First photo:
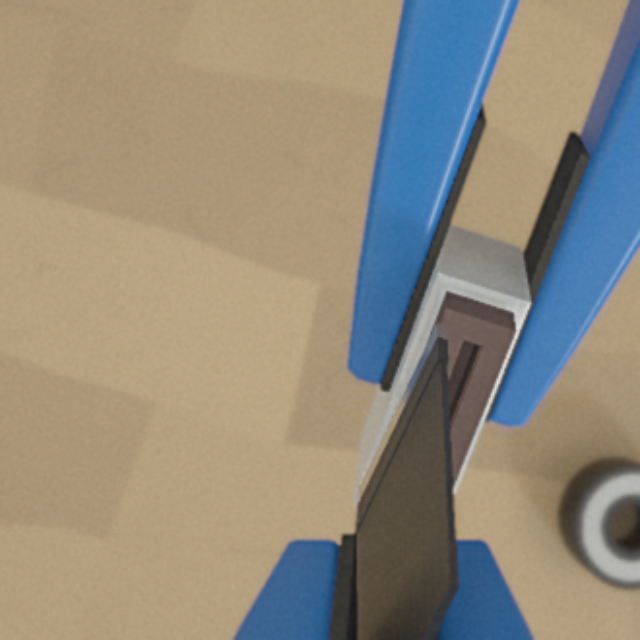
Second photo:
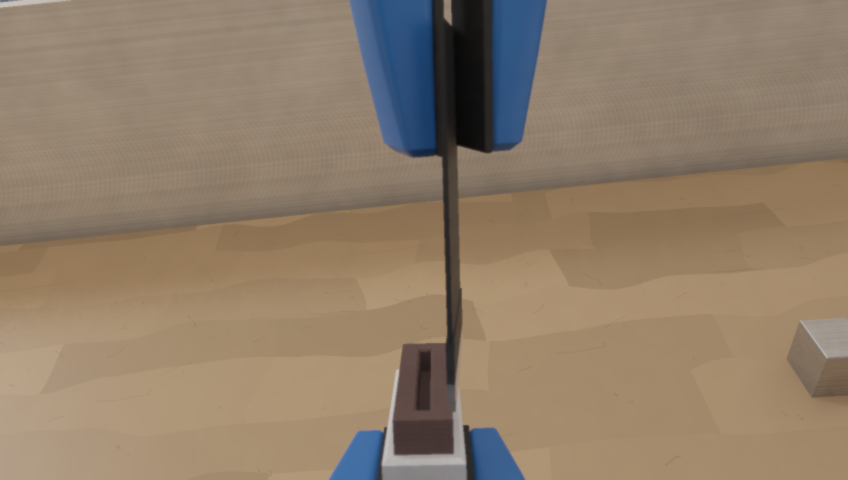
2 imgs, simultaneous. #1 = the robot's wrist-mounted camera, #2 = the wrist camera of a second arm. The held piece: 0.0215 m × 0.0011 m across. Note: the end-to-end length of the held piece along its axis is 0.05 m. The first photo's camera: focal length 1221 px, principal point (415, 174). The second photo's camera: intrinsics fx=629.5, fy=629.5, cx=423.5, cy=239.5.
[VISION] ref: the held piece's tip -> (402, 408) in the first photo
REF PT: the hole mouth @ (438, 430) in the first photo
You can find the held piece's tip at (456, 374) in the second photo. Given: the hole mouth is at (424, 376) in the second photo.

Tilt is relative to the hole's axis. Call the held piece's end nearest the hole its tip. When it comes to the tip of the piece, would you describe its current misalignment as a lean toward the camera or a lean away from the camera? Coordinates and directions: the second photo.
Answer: Away

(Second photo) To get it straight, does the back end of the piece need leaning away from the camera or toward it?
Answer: Away from the camera

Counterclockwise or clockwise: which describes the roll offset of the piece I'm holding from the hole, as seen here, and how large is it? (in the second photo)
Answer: Clockwise, 5.1°.

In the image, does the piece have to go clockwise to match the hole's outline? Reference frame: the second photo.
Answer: No.

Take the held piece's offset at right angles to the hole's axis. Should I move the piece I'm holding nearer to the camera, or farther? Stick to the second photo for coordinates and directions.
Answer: I should move it farther.

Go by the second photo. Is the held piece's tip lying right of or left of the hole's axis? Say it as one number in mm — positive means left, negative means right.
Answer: -4.8

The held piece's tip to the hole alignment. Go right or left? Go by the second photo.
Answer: left

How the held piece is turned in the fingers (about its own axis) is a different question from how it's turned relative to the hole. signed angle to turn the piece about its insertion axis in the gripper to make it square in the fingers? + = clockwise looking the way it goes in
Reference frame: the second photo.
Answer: -24.1°

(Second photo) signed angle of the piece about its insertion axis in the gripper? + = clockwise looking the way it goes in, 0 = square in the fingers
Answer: +24.1°
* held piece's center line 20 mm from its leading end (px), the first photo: (399, 498)
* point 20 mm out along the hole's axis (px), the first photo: (437, 533)
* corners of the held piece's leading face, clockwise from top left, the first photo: (437, 322), (446, 326), (368, 491), (358, 487)
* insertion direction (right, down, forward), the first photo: [0.03, -0.29, 0.96]
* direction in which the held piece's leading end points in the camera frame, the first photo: [0.00, -0.24, 0.97]
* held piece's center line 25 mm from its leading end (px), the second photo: (452, 212)
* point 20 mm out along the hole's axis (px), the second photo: (419, 248)
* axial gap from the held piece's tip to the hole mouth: 0.8 mm
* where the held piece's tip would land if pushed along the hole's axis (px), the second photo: (456, 379)
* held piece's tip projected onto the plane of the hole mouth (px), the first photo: (402, 405)

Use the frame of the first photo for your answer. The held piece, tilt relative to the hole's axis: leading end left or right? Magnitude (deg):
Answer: 1.1° left

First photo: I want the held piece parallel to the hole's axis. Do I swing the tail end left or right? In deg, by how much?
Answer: 1.1° left
